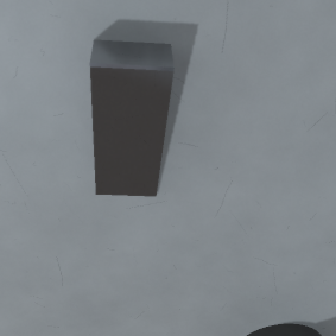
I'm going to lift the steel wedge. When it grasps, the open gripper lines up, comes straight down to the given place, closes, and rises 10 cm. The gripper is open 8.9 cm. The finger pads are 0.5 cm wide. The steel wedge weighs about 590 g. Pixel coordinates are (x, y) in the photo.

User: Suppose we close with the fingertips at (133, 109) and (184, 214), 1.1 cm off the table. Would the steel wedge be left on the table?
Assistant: Yes.
